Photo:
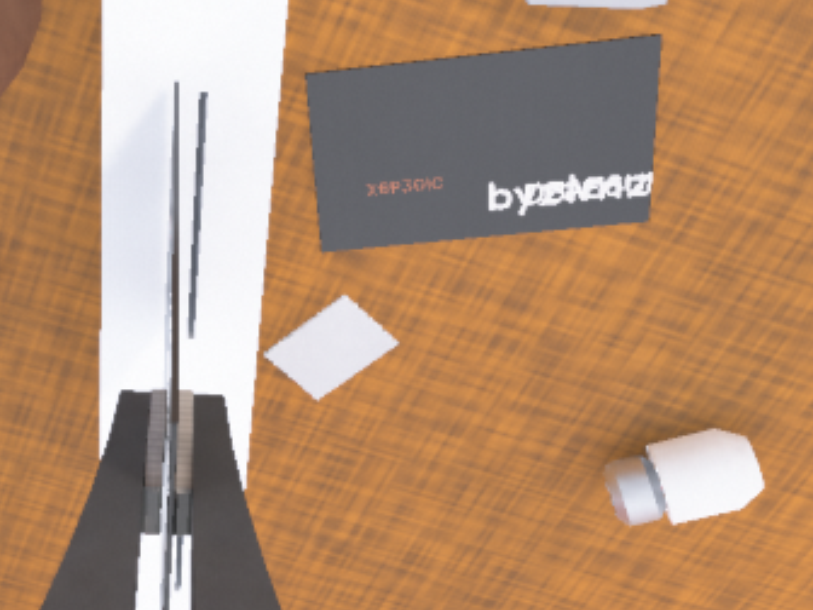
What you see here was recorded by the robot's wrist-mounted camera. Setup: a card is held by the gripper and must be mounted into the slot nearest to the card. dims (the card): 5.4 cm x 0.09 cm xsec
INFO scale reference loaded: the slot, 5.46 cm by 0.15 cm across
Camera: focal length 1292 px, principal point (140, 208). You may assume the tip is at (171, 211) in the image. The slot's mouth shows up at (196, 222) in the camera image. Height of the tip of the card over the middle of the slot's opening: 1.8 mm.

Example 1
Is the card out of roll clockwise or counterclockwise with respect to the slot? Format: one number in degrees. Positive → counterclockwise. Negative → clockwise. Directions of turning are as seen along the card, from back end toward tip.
0
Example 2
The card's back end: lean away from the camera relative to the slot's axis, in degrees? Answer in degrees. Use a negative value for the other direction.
1
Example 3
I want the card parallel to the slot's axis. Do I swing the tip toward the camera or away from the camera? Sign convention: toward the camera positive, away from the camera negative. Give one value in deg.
-1
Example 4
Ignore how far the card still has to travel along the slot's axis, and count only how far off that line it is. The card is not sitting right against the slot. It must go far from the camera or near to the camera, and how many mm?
Far from the camera, by 3.4 mm.
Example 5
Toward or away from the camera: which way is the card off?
Toward the camera
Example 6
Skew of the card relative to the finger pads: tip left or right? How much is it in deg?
left, 1°
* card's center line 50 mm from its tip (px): (169, 393)
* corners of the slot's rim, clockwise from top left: (199, 96), (207, 96), (194, 335), (187, 334)
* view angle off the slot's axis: 33°
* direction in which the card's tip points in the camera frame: [0.03, -0.55, 0.84]
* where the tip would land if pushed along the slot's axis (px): (171, 206)
